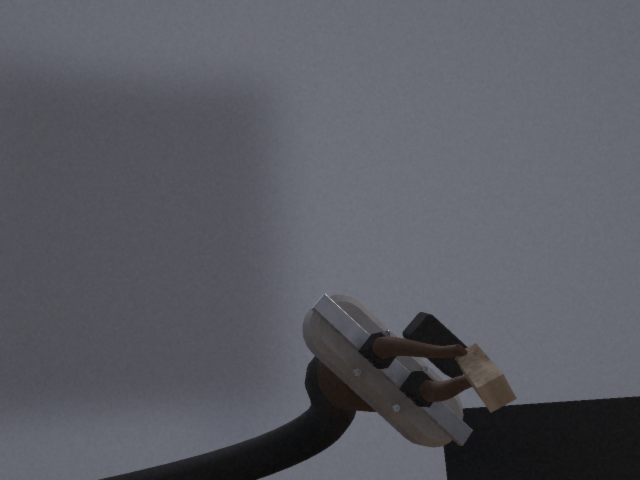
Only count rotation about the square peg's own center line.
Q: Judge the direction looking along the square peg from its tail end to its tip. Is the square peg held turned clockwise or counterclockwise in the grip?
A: Counterclockwise
